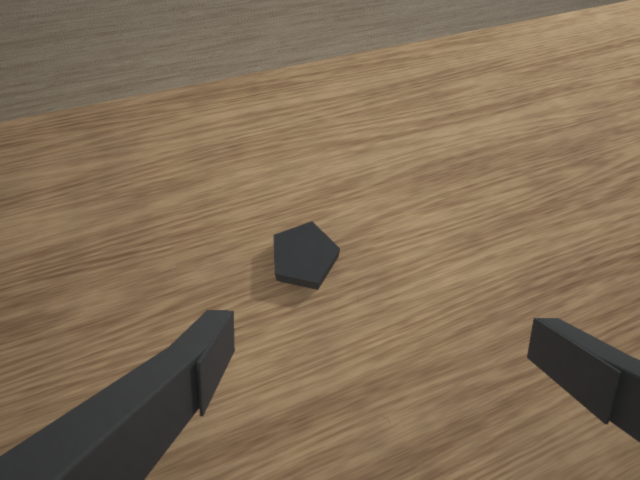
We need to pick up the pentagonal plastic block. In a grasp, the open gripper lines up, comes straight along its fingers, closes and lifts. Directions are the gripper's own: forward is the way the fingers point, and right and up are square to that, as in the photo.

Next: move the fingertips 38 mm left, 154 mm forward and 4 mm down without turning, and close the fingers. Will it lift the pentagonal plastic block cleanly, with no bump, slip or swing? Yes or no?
Yes
